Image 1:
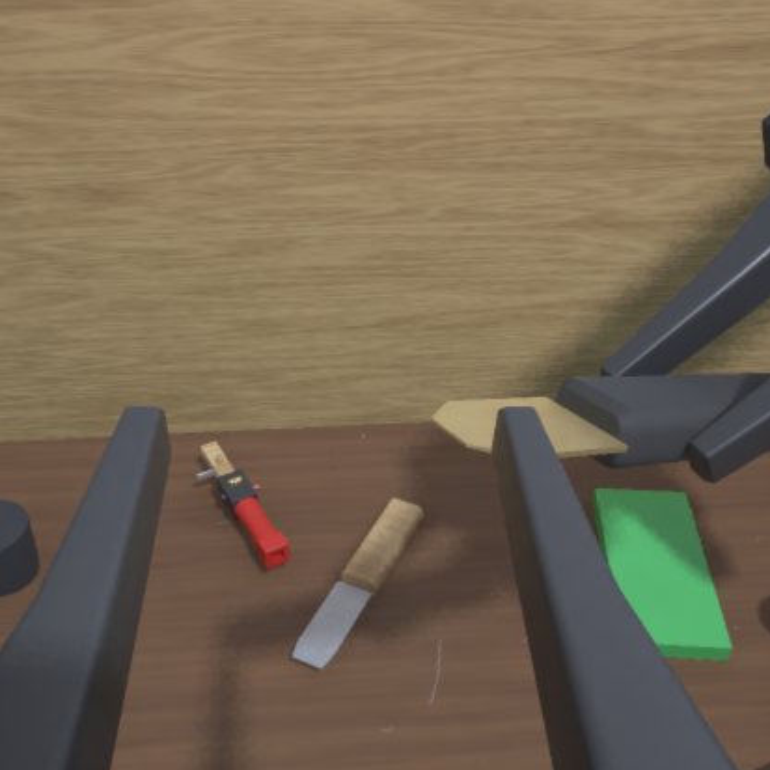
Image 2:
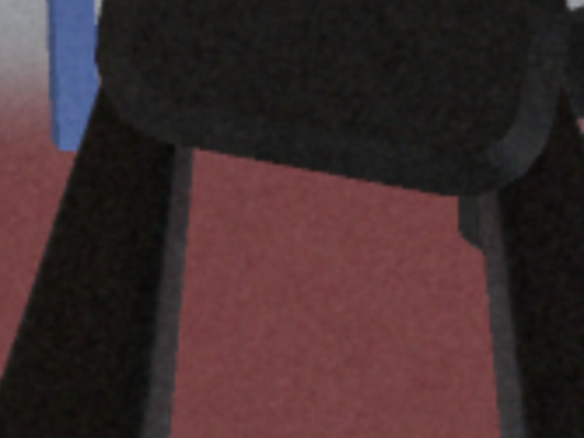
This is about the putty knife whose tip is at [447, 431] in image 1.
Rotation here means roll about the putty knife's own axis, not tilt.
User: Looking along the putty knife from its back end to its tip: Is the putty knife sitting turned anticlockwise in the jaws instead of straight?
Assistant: No

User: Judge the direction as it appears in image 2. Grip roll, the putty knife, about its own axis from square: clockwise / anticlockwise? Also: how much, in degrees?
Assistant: 11 degrees clockwise

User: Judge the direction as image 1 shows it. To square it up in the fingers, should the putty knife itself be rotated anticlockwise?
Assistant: No

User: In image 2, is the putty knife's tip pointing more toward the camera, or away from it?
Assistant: Away

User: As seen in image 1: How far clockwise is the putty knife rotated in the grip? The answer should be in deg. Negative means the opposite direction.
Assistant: -11
